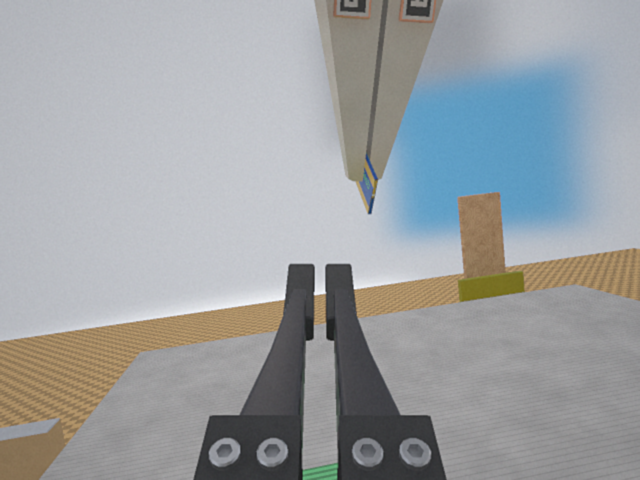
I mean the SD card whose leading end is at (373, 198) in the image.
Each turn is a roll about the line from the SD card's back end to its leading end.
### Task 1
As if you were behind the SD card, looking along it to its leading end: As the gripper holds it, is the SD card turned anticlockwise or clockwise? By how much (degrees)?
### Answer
Clockwise, 4 deg
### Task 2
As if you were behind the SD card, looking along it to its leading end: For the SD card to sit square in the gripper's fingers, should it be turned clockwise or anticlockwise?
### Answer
Anticlockwise
